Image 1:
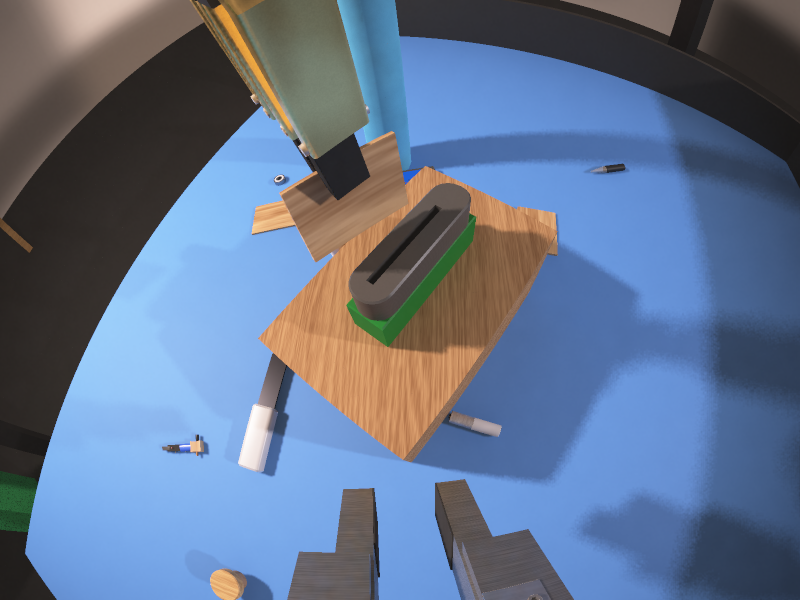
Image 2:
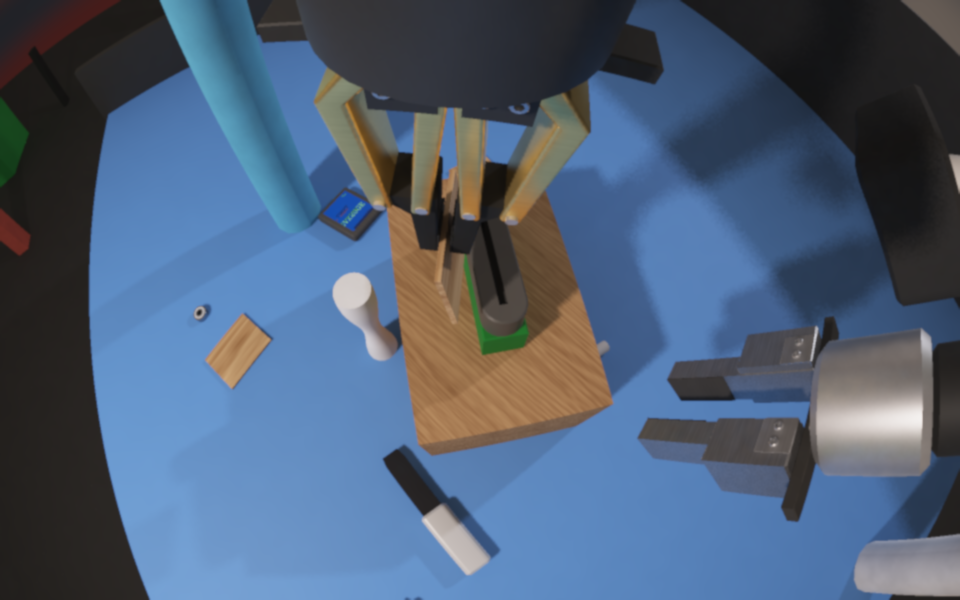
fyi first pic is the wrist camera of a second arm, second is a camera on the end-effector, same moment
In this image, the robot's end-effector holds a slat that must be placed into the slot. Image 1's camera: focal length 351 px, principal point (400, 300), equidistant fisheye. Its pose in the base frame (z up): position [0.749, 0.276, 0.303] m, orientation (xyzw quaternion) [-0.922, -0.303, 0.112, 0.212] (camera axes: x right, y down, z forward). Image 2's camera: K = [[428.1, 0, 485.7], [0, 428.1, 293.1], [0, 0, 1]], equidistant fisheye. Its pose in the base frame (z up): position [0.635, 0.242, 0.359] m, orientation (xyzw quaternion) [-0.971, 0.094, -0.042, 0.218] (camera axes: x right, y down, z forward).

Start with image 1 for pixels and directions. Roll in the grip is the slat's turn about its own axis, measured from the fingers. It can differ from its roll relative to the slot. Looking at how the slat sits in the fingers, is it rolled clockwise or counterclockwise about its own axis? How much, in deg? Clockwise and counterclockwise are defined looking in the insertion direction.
0°
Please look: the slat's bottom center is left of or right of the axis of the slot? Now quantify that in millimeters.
left, 22 mm
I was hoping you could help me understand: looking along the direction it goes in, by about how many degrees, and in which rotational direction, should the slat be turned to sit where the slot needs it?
15° counterclockwise
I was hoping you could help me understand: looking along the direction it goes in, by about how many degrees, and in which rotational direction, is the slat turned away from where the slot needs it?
15° clockwise
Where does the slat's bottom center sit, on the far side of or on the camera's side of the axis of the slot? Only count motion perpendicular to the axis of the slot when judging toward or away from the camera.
far side
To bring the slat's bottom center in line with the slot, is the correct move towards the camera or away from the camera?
towards
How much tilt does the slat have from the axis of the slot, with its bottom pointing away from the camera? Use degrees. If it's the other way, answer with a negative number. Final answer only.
-7
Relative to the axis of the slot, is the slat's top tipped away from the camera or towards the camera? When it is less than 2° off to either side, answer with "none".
away
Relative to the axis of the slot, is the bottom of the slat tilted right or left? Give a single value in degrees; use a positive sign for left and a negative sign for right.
-3
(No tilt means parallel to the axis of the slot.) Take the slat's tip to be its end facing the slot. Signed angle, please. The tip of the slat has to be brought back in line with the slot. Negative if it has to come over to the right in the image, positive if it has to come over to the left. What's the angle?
3°
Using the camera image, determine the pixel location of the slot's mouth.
(406, 241)
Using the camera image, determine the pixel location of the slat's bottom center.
(362, 230)
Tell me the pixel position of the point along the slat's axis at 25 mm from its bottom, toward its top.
(350, 195)
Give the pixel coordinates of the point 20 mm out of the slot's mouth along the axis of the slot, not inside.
(403, 217)
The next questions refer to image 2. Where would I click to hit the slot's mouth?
(491, 254)
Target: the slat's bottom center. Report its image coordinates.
(460, 271)
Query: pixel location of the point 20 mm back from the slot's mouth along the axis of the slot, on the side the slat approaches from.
(493, 235)
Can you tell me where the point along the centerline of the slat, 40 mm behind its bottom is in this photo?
(447, 228)
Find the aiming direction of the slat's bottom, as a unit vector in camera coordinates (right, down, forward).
[0.09, 0.44, 0.89]
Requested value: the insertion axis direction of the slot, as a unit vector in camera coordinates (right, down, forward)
[-0.04, 0.43, 0.90]
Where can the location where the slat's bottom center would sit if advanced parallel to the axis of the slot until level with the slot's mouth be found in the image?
(460, 278)
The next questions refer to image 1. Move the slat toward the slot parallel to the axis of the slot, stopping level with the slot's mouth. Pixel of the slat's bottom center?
(364, 239)
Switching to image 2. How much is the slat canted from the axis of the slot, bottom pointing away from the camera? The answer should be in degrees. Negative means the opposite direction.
0
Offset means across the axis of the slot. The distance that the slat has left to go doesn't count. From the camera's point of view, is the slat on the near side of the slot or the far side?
The near side.
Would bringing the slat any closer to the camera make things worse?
Yes
